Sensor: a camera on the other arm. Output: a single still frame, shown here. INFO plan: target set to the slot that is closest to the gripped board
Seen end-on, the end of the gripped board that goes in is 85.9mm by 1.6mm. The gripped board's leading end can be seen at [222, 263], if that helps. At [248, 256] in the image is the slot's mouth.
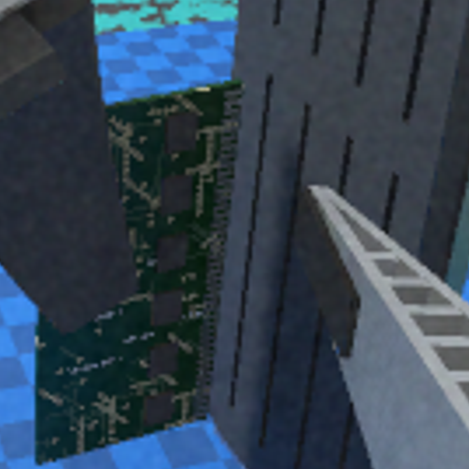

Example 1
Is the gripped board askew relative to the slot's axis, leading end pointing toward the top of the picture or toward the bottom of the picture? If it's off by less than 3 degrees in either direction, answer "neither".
neither
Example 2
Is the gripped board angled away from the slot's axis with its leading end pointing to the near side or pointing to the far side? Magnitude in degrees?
0 degrees
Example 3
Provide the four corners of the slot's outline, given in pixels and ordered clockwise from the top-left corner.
[266, 79], [272, 84], [233, 406], [229, 401]
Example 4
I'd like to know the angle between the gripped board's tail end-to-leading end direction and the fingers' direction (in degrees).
66
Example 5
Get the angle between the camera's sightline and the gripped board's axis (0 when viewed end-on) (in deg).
64
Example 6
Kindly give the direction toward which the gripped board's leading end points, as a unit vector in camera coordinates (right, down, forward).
[0.94, -0.19, 0.29]
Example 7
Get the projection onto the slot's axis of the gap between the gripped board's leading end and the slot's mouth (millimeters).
6
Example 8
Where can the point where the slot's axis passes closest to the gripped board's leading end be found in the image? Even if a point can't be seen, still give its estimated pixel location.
[222, 262]
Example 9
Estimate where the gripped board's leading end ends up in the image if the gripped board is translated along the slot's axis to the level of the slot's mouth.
[249, 256]
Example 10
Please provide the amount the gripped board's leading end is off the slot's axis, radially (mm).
0
